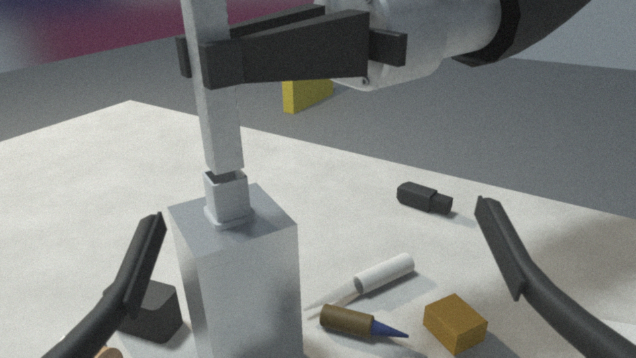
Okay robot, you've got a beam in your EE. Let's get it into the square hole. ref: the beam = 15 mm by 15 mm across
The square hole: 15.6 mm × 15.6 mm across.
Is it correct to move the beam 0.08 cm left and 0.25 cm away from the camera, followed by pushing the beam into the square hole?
Yes. It's already straight, so go ahead.
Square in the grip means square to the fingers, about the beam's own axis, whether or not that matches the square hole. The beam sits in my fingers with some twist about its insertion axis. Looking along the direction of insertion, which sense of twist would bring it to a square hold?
Counterclockwise
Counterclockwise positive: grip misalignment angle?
-7°
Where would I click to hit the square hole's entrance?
(224, 174)
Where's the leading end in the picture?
(225, 165)
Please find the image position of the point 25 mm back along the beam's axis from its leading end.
(218, 117)
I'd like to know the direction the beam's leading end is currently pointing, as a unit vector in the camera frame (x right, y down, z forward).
[0.02, 0.88, 0.47]
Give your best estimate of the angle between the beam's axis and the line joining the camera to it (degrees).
64
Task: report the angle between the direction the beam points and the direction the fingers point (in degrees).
90
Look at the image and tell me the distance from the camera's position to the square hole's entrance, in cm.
22.6 cm
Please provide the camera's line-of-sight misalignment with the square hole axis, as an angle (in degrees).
63
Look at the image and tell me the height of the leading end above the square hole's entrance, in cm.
0.59
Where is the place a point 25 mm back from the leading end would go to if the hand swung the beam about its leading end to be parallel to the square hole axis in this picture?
(218, 117)
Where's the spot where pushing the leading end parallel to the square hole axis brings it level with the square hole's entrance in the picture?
(226, 176)
